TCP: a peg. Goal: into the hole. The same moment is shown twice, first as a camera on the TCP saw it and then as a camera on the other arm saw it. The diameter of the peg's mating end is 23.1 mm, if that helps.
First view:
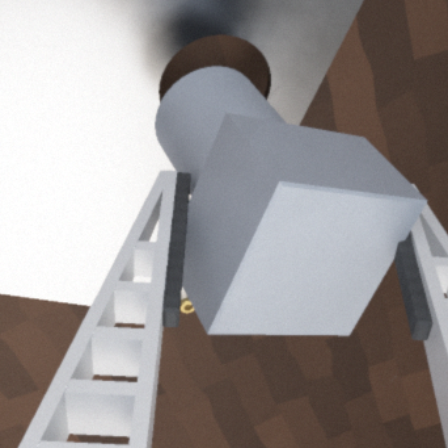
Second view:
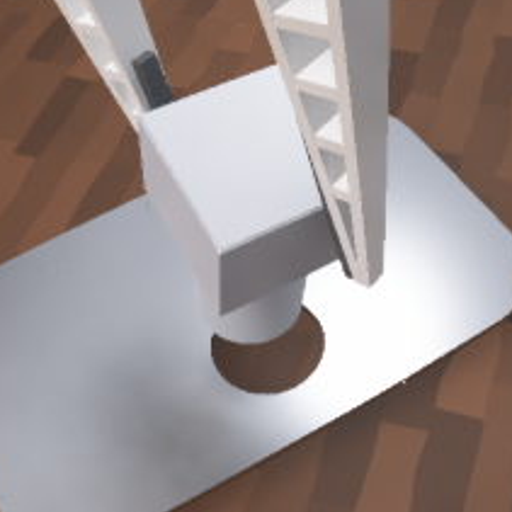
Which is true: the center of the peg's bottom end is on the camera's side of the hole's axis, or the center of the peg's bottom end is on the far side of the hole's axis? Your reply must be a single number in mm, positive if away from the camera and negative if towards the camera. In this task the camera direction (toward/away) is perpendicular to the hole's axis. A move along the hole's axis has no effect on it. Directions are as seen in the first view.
-2.9
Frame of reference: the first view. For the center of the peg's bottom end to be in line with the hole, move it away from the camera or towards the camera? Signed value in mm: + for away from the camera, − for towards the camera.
2.9
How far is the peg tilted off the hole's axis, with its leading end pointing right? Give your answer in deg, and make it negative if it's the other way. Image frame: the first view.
-9.2
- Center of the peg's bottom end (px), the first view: [207, 116]
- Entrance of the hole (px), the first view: [215, 88]
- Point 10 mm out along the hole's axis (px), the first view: [225, 111]
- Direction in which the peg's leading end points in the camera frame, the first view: [-0.38, -0.58, 0.72]
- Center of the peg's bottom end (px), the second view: [248, 294]
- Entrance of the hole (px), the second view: [267, 343]
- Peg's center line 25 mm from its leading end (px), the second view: [253, 230]
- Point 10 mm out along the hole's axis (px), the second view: [264, 319]
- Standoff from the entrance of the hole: 13.7 mm
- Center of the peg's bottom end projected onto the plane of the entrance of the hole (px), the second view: [255, 328]
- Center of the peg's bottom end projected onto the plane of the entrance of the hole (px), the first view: [194, 84]
